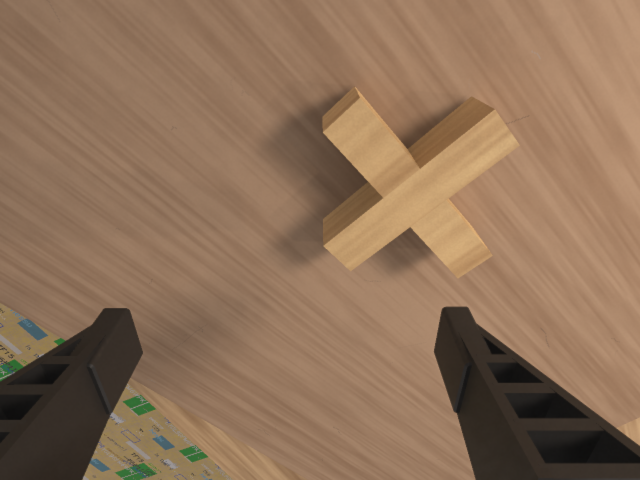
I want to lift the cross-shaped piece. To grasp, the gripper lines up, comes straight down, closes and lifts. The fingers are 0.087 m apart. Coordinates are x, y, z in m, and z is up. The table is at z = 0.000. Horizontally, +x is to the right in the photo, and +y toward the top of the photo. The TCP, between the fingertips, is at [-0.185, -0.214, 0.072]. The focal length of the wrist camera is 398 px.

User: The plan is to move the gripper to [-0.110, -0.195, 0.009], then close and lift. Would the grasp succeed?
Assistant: No.
